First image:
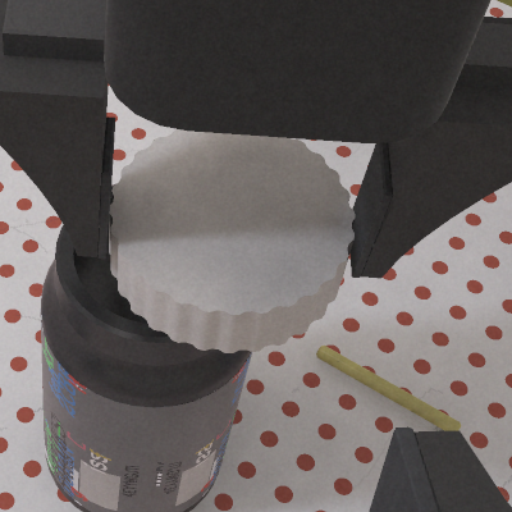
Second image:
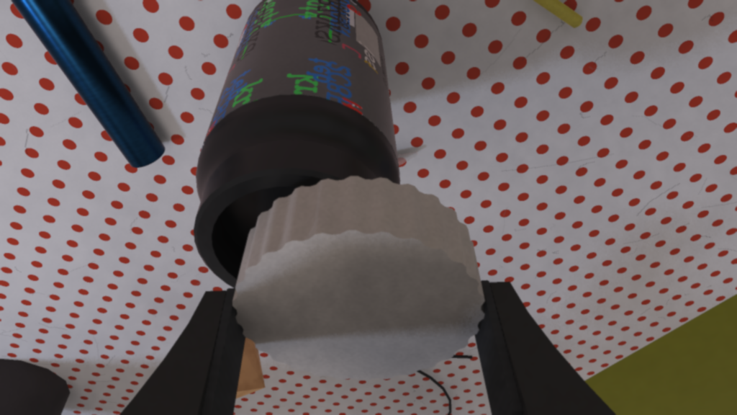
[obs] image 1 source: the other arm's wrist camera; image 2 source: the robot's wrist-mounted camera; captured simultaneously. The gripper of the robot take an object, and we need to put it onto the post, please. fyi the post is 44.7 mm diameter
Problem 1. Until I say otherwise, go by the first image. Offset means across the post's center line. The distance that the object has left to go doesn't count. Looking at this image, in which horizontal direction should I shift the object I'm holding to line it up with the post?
To the left.

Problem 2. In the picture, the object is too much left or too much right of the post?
Too much right

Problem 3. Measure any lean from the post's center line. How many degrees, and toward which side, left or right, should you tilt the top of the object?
2.4 degrees, right

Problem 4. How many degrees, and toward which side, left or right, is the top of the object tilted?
2.4 degrees, left
